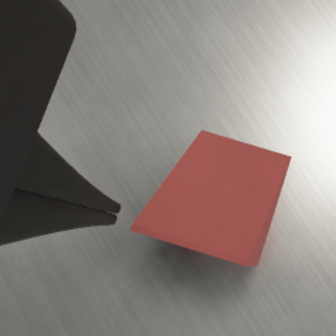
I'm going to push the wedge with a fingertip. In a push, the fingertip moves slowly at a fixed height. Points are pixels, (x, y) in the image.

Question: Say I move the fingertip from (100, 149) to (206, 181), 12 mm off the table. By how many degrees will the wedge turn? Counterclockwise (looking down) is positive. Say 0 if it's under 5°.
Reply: -19
